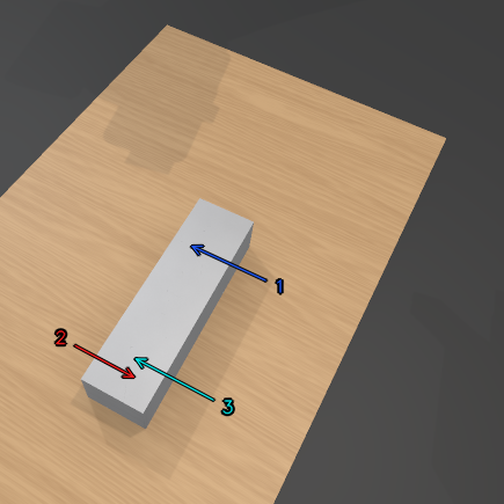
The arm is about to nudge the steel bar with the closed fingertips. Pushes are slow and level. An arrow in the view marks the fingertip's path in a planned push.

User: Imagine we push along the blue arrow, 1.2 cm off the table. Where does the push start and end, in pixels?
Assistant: From (265, 280) to (192, 246)

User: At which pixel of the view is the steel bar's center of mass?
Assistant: (174, 305)

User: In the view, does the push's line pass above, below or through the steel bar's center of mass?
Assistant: Above it

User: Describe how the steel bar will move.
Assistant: It slides, and turns counterclockwise by about 25° (seen from above).
